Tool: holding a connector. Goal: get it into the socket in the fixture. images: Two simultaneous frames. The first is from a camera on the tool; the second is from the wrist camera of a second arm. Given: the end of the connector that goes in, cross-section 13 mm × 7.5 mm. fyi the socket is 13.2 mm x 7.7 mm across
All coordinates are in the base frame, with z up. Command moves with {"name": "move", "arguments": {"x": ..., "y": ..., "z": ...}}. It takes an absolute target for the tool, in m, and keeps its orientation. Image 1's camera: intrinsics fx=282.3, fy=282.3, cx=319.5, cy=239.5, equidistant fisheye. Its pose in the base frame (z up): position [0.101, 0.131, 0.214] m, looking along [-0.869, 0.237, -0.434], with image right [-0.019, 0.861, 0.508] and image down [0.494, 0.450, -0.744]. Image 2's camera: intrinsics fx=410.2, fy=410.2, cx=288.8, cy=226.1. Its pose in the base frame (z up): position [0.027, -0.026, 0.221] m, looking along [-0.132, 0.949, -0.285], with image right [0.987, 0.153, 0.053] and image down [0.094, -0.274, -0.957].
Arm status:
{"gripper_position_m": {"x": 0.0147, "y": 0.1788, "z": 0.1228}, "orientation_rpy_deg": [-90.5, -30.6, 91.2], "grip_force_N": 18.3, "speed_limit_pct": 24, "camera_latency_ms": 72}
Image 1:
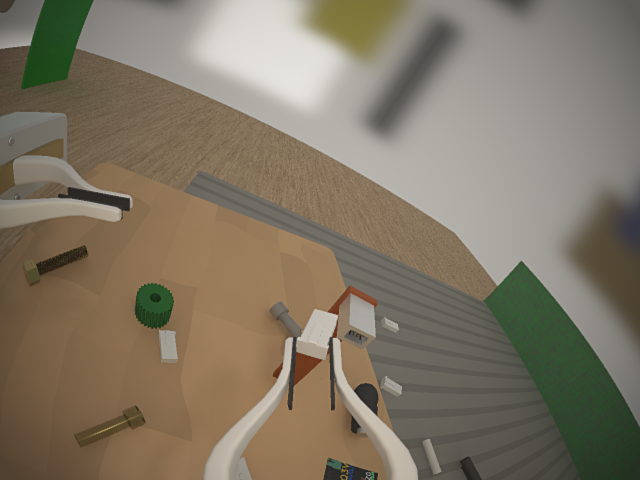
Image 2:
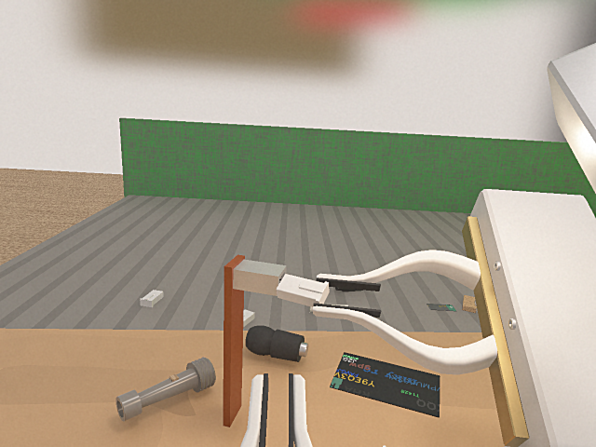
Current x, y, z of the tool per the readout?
{"x": 0.0147, "y": 0.1788, "z": 0.1228}
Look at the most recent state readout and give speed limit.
24%
